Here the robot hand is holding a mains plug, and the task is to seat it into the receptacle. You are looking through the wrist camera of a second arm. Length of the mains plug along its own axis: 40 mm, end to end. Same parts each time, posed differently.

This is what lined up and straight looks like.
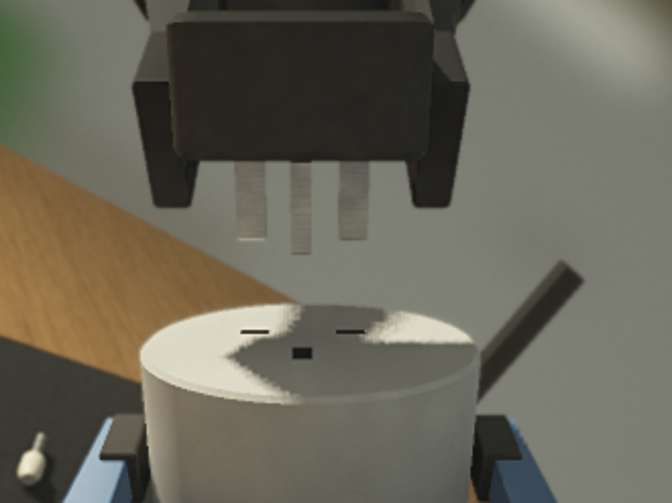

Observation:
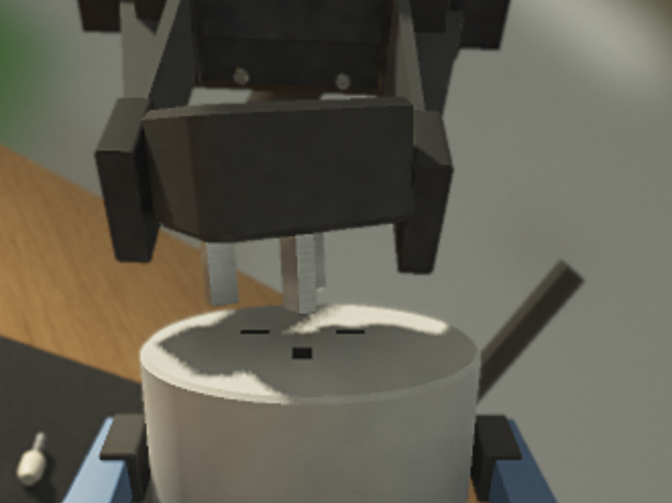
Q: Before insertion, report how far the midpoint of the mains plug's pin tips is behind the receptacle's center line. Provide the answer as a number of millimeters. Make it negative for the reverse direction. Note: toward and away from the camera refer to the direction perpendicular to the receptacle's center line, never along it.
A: 4

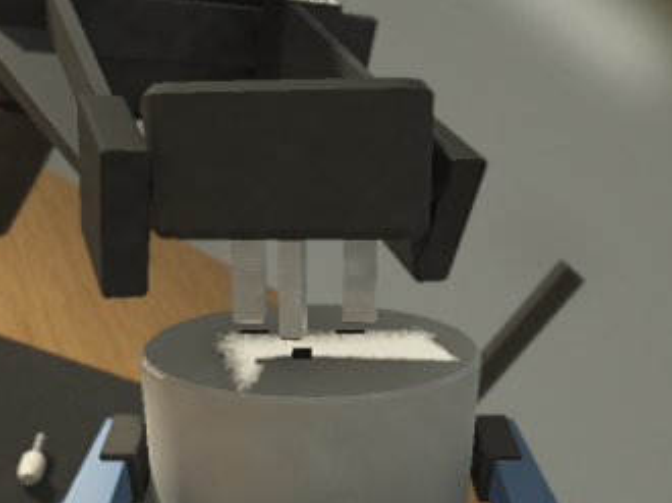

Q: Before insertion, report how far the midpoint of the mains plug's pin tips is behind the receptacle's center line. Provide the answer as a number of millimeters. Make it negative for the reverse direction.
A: -20

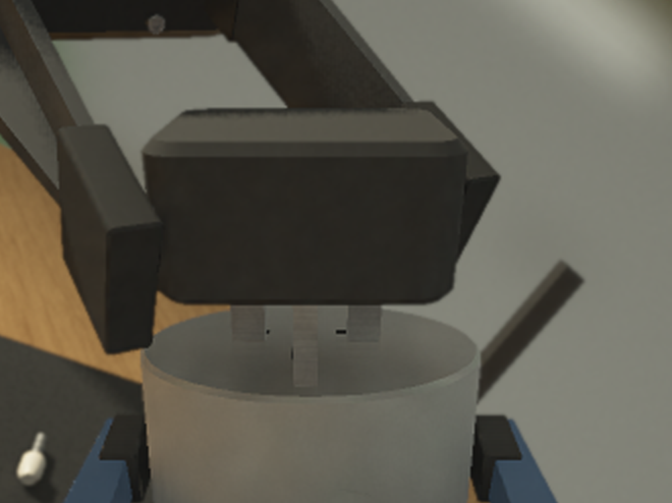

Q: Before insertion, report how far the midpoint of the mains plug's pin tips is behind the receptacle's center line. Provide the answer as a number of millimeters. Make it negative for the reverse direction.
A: -26

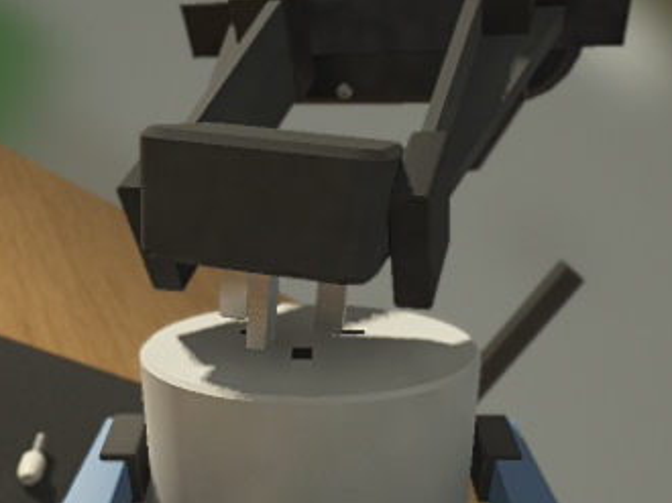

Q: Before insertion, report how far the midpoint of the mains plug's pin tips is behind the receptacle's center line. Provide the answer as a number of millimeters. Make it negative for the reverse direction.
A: -1

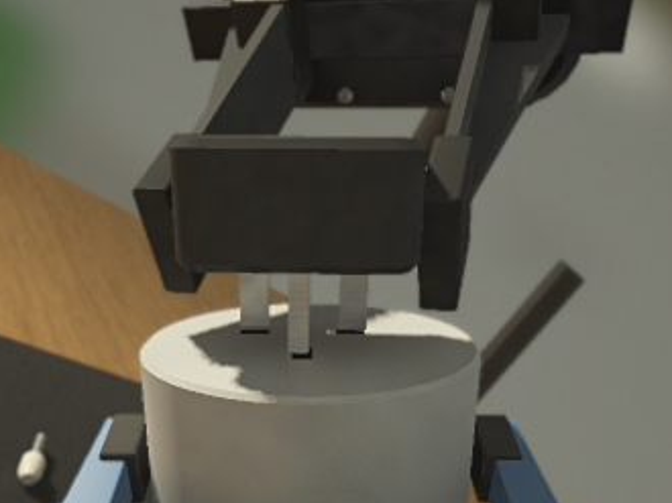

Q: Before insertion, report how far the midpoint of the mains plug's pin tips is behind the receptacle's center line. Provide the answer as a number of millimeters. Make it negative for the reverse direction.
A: -2

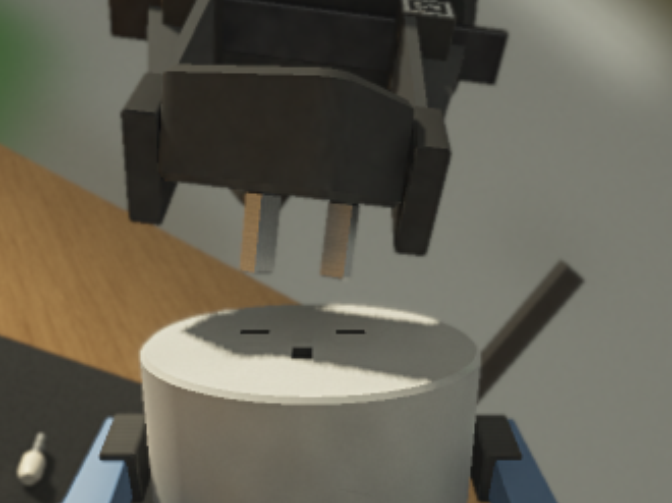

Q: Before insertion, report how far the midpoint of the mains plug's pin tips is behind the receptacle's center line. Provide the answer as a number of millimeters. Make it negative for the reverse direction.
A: 17

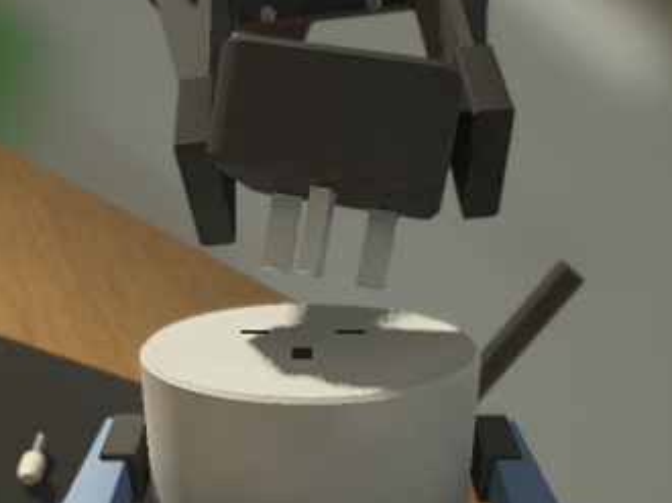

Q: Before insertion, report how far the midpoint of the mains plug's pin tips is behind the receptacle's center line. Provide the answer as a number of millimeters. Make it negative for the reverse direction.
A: 2
